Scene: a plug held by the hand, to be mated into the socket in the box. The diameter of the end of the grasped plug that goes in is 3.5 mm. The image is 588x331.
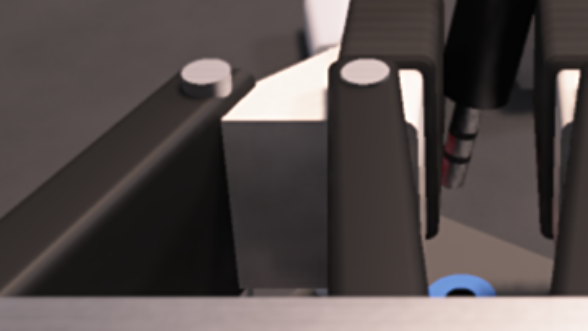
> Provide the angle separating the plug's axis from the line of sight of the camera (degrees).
55°

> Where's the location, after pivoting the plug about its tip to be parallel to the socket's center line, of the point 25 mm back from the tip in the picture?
(446, 3)

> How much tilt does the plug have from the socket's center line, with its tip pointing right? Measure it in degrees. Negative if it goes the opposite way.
-13

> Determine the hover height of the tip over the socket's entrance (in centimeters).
1.72 cm

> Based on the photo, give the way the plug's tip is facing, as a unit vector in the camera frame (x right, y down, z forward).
[-0.22, 0.87, 0.44]

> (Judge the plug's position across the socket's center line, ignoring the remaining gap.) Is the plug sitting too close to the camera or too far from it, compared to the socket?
Too far

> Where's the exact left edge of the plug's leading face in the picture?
(439, 181)

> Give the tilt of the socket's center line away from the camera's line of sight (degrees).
49°

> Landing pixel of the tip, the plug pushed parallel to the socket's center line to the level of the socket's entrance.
(451, 292)

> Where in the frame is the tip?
(449, 183)

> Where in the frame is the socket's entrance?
(460, 298)

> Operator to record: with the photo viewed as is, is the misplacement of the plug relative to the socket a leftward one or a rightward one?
Leftward

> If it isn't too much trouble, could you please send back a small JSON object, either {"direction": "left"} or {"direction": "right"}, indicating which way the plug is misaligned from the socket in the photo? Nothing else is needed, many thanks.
{"direction": "left"}
